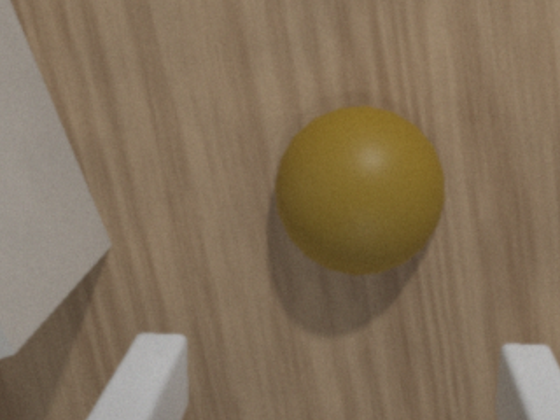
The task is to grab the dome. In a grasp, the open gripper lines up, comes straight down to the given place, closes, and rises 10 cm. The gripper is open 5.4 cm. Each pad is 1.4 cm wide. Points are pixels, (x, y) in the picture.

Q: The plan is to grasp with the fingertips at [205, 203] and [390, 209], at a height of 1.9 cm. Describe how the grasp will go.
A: A finger hits the dome on the way in.
